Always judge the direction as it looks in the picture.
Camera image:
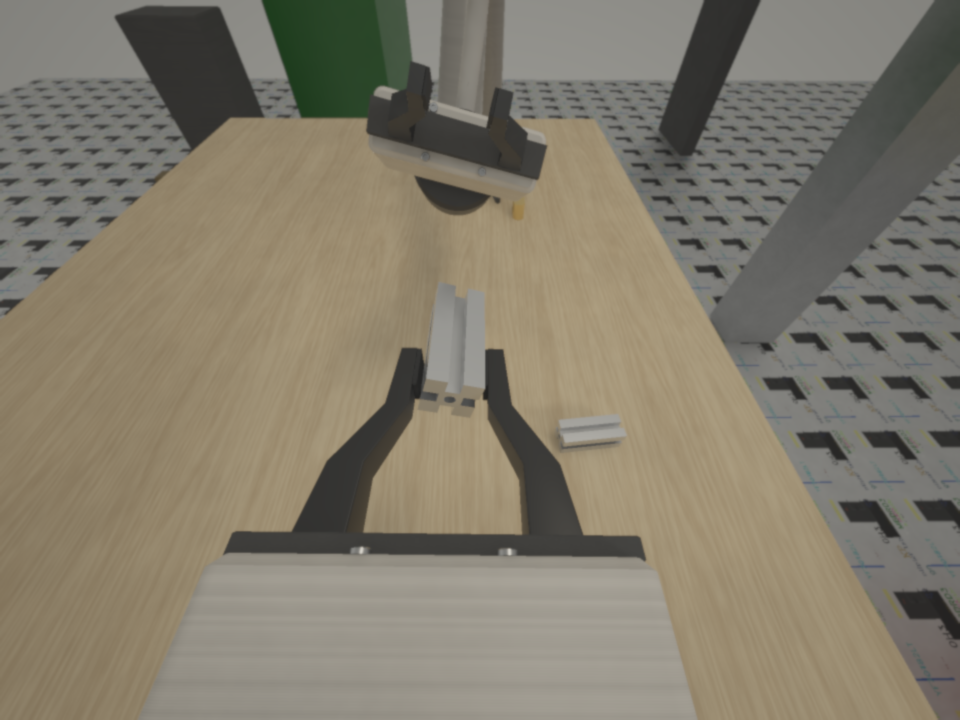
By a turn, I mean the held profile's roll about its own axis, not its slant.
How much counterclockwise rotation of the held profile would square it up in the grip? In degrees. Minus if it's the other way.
+15
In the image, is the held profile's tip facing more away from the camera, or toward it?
away
